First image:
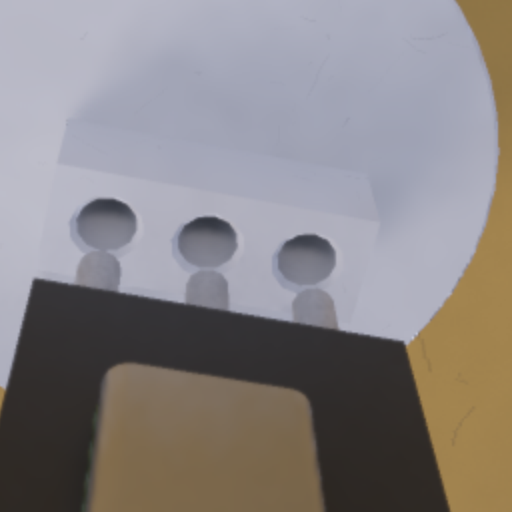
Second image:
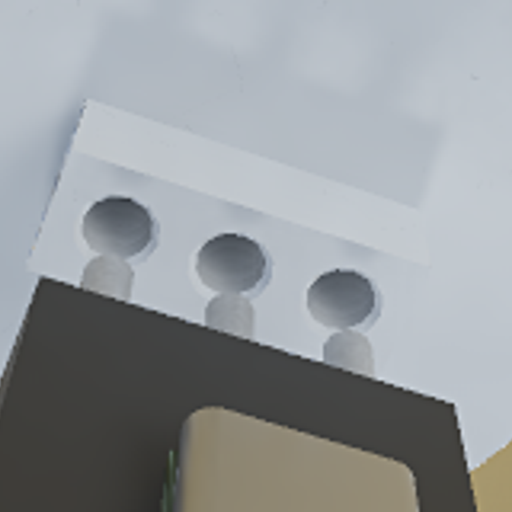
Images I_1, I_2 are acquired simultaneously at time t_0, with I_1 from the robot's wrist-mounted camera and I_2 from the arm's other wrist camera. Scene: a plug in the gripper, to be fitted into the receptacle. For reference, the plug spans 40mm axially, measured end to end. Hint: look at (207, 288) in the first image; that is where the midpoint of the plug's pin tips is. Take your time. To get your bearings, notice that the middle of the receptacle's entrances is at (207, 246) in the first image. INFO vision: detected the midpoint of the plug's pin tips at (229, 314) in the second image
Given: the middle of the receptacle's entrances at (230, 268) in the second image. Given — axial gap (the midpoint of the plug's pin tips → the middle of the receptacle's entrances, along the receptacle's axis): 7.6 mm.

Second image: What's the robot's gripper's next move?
It's lined up and straight, so push it straight in.

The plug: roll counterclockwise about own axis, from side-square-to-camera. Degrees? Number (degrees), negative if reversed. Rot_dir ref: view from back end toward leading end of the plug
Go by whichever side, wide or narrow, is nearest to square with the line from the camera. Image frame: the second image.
-18
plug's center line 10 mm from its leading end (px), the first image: (207, 350)
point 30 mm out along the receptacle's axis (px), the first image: (210, 443)
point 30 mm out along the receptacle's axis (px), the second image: (218, 496)
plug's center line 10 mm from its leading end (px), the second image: (226, 386)
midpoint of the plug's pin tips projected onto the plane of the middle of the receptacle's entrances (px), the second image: (231, 267)
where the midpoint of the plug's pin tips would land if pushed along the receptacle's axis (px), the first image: (206, 247)
